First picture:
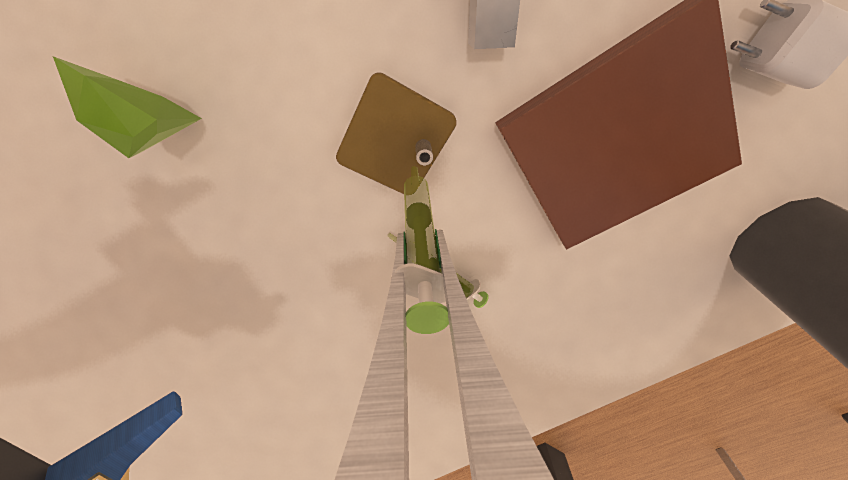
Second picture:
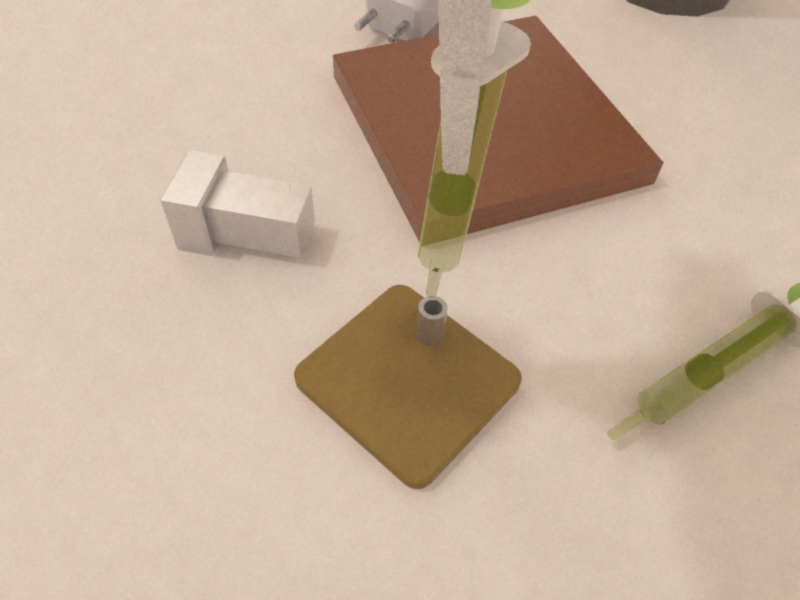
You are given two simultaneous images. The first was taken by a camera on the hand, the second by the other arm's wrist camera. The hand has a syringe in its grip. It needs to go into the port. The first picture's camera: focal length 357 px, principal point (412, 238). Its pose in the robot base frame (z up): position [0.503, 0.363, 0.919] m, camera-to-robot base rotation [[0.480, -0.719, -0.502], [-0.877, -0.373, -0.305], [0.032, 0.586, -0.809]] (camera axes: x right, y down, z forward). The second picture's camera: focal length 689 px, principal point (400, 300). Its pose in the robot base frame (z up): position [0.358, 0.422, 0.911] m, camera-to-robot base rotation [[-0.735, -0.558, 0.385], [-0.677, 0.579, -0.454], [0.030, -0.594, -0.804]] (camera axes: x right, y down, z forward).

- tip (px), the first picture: (414, 168)
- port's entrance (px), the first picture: (424, 157)
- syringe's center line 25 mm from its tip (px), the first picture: (416, 193)
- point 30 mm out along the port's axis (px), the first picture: (428, 181)
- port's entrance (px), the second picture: (433, 307)
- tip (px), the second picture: (431, 293)
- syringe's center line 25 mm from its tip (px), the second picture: (442, 240)
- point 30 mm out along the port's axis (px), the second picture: (440, 248)
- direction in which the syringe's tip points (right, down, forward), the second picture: [-0.09, 0.59, 0.81]
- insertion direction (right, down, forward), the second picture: [-0.03, 0.59, 0.80]
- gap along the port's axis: 0.016 m
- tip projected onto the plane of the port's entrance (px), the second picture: (427, 322)
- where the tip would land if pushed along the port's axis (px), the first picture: (413, 157)

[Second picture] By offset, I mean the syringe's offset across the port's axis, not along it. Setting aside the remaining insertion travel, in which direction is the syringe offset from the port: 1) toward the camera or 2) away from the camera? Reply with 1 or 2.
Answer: 1

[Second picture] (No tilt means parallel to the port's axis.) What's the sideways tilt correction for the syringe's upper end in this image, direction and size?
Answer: Left, 3.3°

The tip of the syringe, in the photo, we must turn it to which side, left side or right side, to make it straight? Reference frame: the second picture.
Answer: right

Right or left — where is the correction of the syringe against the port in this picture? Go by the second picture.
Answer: Right
